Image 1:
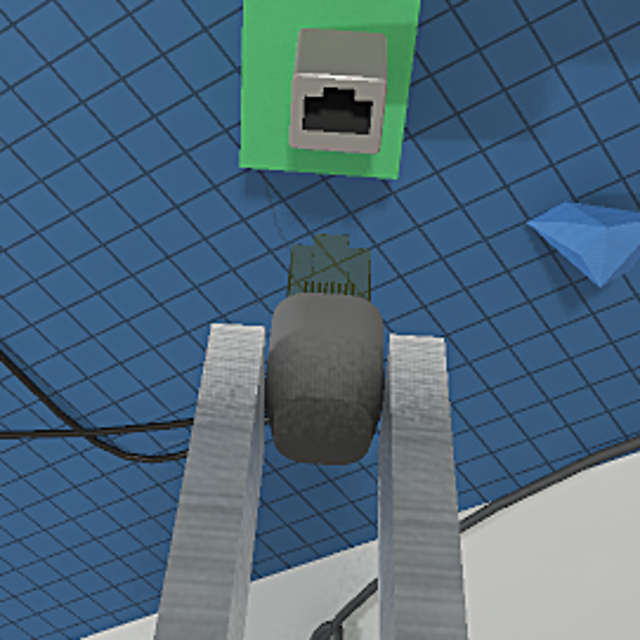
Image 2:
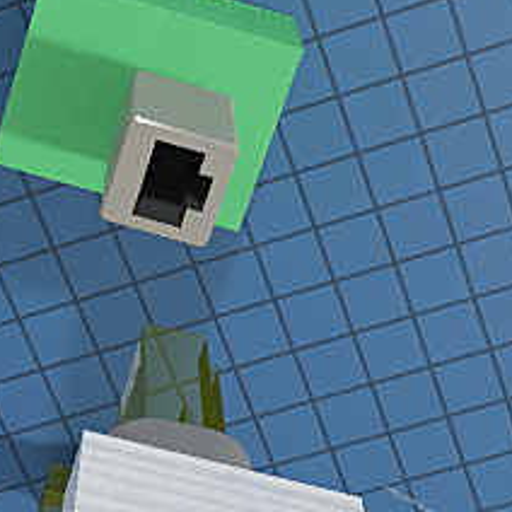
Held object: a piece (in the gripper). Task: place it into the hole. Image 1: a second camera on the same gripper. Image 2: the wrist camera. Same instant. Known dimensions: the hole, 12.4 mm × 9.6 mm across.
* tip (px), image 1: (330, 263)
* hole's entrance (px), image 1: (337, 115)
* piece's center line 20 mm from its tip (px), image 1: (325, 358)
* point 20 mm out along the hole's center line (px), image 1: (333, 181)
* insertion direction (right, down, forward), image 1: [0.07, -0.56, 0.83]
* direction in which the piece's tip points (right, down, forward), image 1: [0.07, -0.52, 0.85]
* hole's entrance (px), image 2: (168, 184)
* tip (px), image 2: (161, 373)
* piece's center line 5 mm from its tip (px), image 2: (162, 407)
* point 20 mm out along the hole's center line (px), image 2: (166, 263)
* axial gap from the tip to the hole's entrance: 40.1 mm
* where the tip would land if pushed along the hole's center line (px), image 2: (166, 185)
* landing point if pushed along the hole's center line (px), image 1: (338, 116)
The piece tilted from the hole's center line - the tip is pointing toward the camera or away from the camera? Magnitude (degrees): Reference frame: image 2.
1° toward
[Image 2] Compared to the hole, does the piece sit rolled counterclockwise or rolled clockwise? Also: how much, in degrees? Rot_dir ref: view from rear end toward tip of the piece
2° counterclockwise
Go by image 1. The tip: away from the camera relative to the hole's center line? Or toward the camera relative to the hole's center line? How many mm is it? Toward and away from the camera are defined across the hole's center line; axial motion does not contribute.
0.2 mm away
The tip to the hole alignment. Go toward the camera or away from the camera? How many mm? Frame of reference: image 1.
0.2 mm toward
